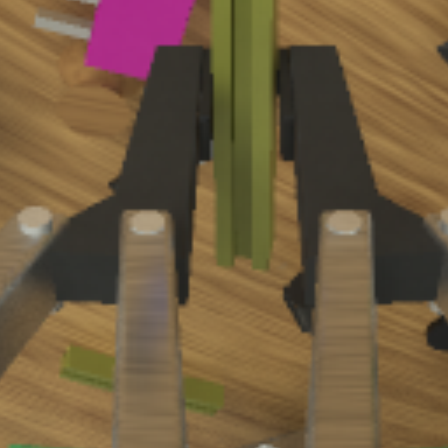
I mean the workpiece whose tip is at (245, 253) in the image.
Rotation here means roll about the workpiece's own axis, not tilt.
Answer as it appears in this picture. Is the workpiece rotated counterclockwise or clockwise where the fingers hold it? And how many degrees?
Clockwise, 8°
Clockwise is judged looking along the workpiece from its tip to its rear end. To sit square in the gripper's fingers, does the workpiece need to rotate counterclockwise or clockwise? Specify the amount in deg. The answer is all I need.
Clockwise, 8°
